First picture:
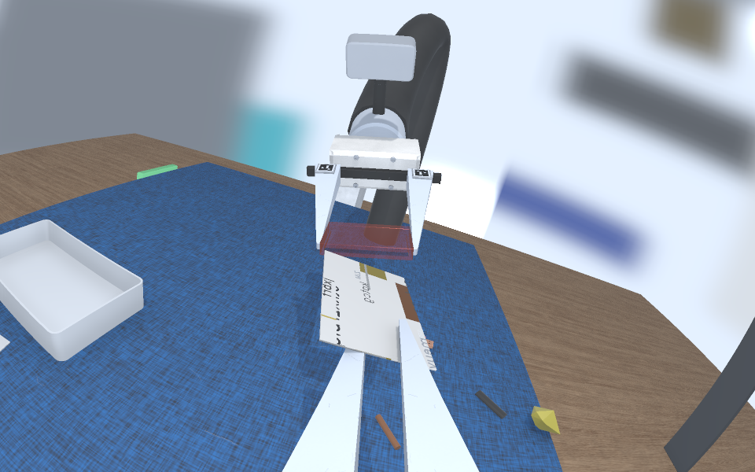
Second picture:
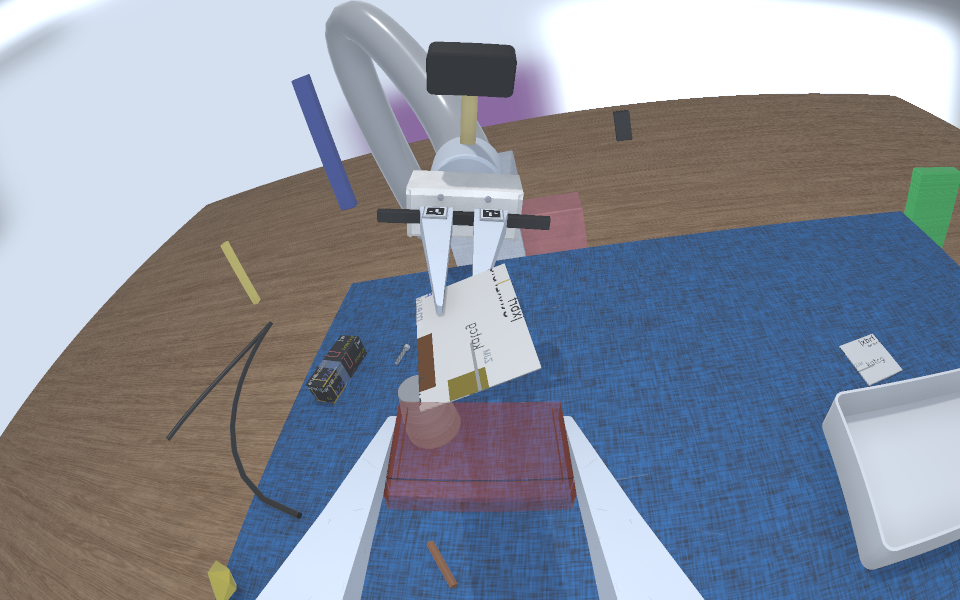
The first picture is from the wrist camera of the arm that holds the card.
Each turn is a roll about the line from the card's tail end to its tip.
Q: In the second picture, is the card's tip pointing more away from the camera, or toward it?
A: toward
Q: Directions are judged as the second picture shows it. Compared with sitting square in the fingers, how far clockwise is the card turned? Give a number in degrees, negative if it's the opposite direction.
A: -24
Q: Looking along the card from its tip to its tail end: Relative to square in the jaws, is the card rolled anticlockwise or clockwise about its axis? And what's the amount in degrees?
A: 24 degrees anticlockwise
